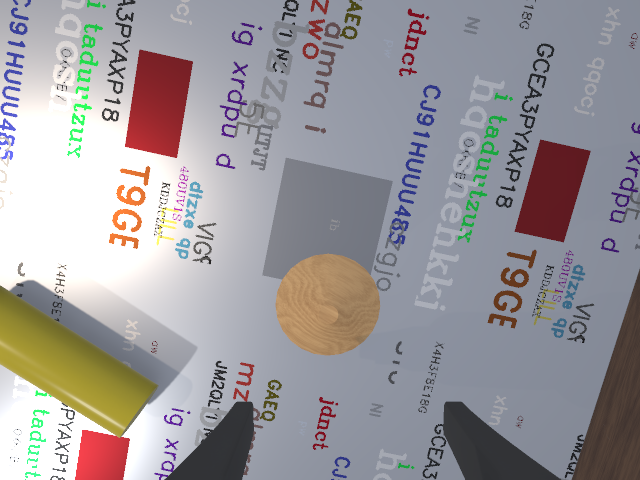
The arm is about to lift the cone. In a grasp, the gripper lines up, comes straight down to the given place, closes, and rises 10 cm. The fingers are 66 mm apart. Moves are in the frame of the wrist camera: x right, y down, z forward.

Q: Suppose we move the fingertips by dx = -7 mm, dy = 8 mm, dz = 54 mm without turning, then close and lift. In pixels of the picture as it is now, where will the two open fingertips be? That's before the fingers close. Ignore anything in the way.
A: (259, 380) and (393, 380)

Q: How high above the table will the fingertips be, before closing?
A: 13 mm

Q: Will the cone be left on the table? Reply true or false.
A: true

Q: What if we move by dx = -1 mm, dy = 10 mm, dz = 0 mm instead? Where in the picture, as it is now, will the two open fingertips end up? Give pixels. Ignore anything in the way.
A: (250, 445) and (440, 445)

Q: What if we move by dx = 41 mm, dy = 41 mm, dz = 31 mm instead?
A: (361, 479) and (514, 479)

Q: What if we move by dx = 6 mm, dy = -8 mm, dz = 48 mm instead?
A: (283, 352) and (422, 352)

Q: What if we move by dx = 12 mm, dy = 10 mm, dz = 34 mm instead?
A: (295, 405) and (446, 405)

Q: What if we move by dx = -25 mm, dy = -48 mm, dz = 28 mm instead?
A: (204, 271) and (361, 271)
